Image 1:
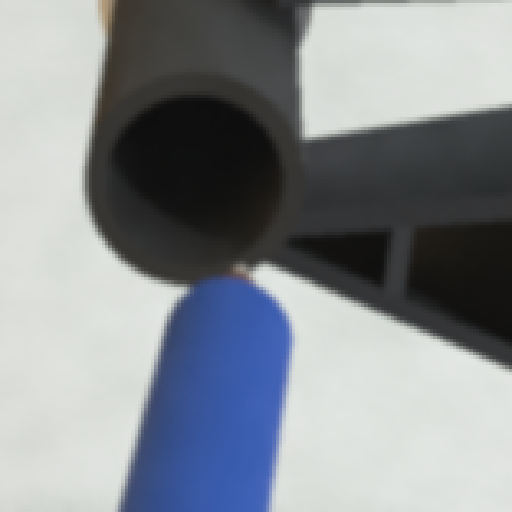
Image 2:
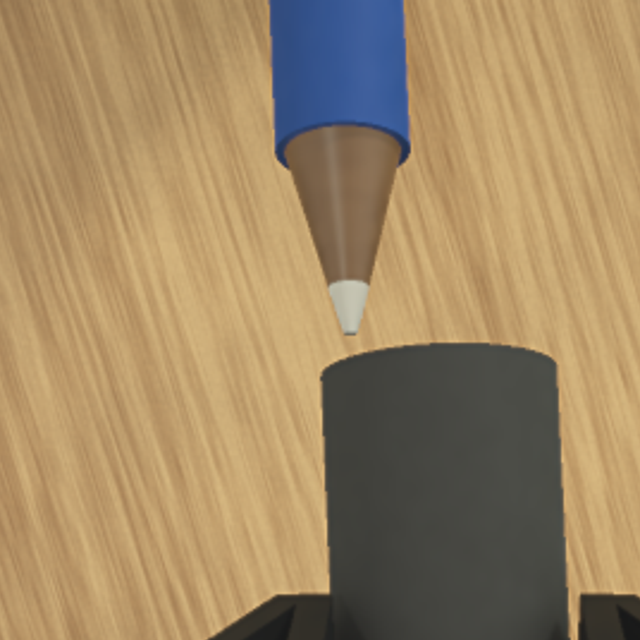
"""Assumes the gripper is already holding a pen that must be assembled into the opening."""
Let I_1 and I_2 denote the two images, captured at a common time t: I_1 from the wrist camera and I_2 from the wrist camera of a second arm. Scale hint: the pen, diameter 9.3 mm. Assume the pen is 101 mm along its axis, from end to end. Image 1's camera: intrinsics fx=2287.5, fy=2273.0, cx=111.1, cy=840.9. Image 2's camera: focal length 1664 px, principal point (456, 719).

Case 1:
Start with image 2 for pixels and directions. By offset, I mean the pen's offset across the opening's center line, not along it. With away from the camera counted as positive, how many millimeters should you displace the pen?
4.0 mm
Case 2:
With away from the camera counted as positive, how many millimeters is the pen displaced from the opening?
-4.0 mm
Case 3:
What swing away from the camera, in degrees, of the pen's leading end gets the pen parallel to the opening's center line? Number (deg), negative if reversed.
4
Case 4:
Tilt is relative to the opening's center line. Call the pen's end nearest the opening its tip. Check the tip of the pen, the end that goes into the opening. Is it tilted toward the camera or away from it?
Toward the camera
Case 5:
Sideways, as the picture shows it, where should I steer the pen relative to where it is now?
Further right
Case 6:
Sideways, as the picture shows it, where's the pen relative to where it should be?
Too far left
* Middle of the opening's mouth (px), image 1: (194, 182)
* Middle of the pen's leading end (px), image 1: (241, 272)
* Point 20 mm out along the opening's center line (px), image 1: (187, 287)
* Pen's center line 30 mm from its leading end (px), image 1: (207, 447)
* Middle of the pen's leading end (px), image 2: (350, 333)
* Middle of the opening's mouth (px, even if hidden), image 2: (438, 373)
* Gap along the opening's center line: 2.0 mm
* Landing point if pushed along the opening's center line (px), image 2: (351, 362)
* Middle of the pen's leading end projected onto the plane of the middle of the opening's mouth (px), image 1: (241, 262)
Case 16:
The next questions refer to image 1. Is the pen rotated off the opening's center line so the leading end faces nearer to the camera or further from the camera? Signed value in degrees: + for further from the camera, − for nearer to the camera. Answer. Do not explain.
0
